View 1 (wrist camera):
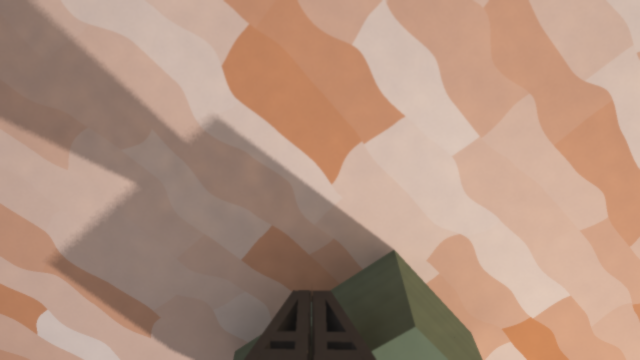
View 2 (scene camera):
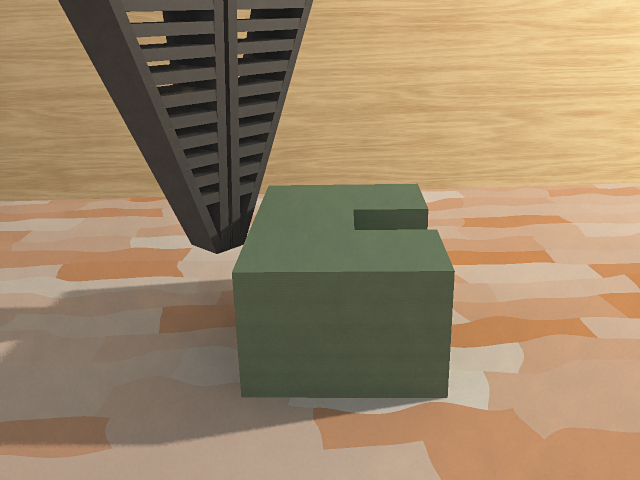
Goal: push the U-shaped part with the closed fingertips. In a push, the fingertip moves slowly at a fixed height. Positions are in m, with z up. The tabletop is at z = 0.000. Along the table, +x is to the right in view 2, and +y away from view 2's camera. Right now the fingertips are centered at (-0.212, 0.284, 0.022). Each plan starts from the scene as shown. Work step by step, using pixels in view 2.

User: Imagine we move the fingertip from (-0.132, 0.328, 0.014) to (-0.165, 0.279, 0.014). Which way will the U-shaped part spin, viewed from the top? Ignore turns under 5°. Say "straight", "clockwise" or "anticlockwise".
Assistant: Center of mass: (337, 274)
Path: (441, 221) to (364, 271)
Looking along the push, its line passes 0.001 m left of the center of mass.
That leaves almost no lever to turn it.
Answer: straight

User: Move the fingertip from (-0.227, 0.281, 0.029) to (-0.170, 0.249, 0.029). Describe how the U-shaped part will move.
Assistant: Center of mass: (337, 274)
Path: (165, 227) to (353, 261)
Looking along the push, its line passes 0.015 m right of the center of mass.
Pushing on the right turns it counterclockwise.
Answer: It slides, and turns counterclockwise by about 35° (seen from above).

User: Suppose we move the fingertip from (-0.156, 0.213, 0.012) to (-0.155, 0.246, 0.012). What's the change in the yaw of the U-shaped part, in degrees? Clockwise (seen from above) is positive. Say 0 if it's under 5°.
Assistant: Center of mass: (337, 274)
Path: (424, 395) to (409, 324)
Looking along the push, its line passes 0.020 m right of the center of mass.
Pushing on the right turns it counterclockwise.
Answer: -22

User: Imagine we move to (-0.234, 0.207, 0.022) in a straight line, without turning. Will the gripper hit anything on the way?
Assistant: Path of the gripper's tip: (218, 244) to (58, 376)
Height above the table: 0.022 m to 0.022 m
Nothing is in the way.
Answer: No

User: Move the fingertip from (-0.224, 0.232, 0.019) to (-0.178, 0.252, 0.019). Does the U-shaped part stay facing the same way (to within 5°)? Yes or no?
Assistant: Center of mass: (337, 274)
Path: (138, 332) to (323, 294)
Looking along the push, its line passes 0.014 m right of the center of mass.
Pushing on the right turns it counterclockwise.
Answer: No
